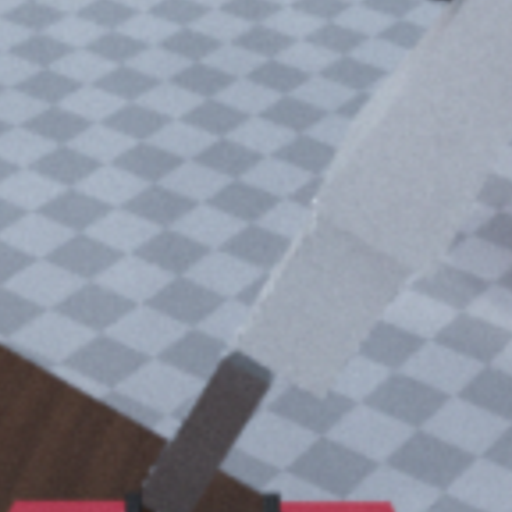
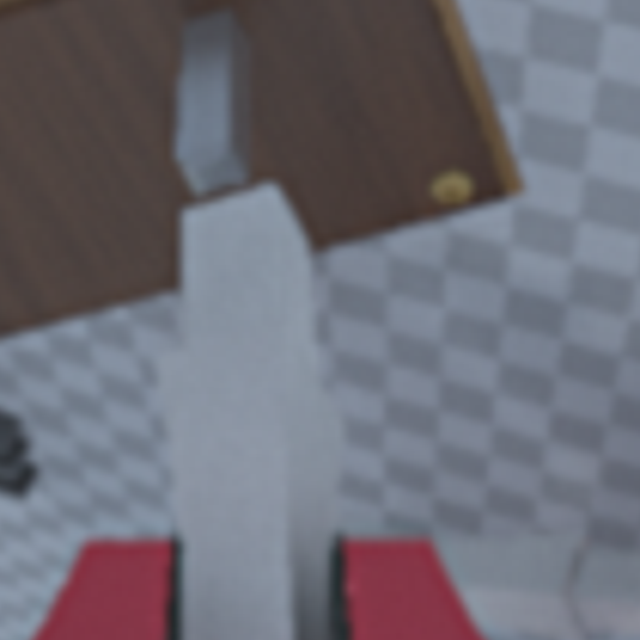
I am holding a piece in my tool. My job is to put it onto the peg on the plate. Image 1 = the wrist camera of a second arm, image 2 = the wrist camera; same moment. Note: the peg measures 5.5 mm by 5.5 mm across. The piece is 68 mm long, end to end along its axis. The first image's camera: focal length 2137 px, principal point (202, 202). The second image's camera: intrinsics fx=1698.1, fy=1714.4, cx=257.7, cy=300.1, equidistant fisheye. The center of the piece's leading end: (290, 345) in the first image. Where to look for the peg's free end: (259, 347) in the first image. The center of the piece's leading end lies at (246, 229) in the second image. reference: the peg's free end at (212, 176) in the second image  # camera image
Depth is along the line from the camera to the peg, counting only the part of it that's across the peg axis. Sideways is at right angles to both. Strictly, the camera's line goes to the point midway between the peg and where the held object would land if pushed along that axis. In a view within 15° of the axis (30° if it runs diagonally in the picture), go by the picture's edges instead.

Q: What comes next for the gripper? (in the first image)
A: Move the piece 2 mm to the left and 3 mm away from the viewer. Then push it straight on.
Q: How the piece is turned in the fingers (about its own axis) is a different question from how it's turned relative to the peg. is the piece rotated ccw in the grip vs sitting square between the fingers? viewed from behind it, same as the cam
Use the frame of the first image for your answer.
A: yes
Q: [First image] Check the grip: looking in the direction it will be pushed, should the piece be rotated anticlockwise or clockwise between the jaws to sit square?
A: It should be rotated clockwise between the jaws.
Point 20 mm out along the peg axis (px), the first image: (351, 200)
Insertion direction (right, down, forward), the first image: [-0.40, 0.71, 0.57]
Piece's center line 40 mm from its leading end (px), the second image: (259, 577)
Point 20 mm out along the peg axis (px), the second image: (208, 326)
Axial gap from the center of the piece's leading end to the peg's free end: 5 mm
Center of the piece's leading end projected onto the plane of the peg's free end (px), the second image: (246, 196)
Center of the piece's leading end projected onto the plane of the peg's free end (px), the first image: (269, 379)
